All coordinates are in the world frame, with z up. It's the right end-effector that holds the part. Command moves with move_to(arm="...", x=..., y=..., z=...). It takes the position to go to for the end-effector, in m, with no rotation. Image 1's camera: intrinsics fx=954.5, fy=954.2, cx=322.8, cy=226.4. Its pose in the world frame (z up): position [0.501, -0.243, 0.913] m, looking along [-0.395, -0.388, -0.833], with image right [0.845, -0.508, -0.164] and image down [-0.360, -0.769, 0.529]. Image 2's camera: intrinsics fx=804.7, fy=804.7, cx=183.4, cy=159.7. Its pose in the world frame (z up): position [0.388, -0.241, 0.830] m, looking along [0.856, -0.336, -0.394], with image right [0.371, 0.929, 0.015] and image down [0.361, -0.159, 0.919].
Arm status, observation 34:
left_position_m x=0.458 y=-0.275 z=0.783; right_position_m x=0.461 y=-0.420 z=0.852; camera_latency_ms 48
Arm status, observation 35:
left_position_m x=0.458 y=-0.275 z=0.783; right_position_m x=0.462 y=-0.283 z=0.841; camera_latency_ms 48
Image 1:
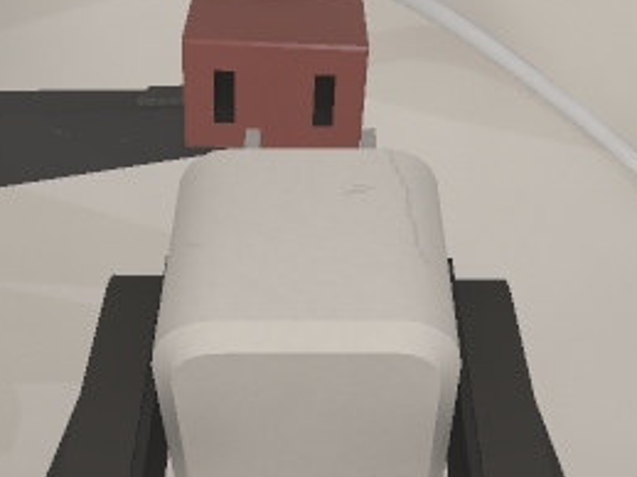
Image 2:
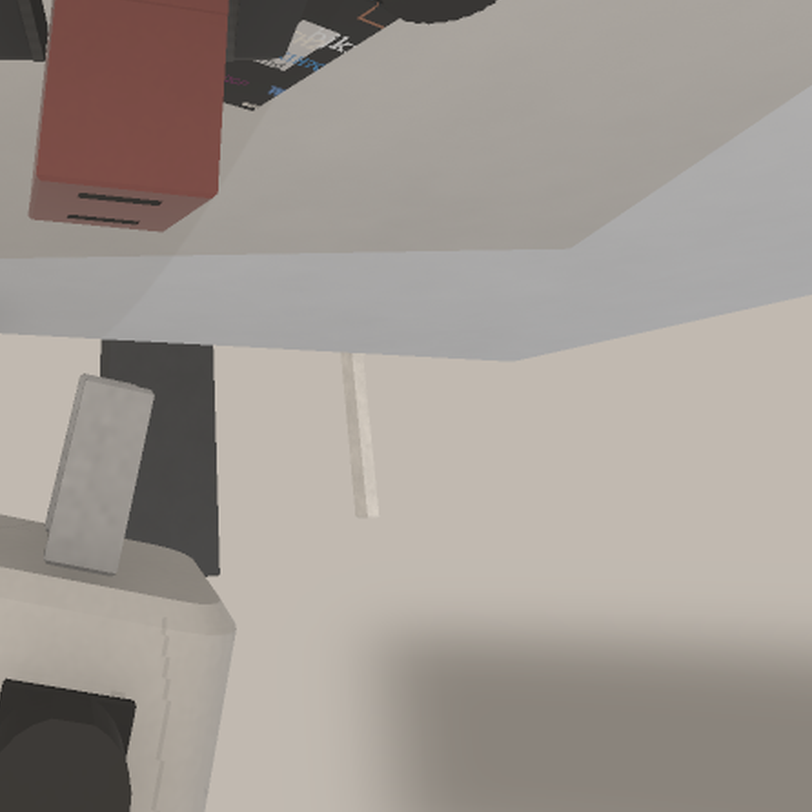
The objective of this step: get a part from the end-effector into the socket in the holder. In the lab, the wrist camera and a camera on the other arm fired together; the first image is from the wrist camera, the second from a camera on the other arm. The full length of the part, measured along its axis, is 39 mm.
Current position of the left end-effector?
x=0.458 y=-0.275 z=0.783
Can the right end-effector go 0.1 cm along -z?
move_to(arm="right", x=0.462, y=-0.283, z=0.840)
